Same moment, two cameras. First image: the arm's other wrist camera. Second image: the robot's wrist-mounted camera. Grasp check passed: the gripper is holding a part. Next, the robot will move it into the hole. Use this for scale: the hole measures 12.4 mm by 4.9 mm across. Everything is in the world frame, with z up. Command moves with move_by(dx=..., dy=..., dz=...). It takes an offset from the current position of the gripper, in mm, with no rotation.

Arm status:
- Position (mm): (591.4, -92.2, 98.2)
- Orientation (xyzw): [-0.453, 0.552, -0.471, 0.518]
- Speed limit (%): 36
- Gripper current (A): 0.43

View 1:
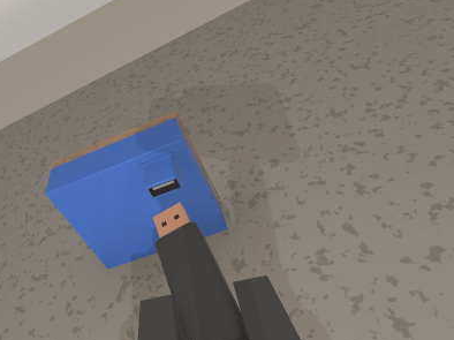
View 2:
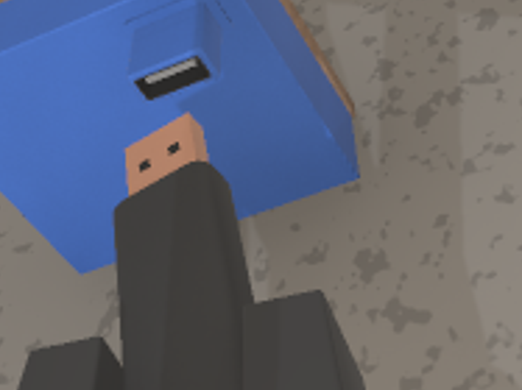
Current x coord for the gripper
591.4 mm

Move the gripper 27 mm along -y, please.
move_by(dx=0.0, dy=-27.0, dz=0.0)

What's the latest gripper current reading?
0.43 A
